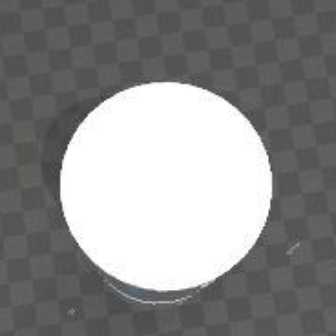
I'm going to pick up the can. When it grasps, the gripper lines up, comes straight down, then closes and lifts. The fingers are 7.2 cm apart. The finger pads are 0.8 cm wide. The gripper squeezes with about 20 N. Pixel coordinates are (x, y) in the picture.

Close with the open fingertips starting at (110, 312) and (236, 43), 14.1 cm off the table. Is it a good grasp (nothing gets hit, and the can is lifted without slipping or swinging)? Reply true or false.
false
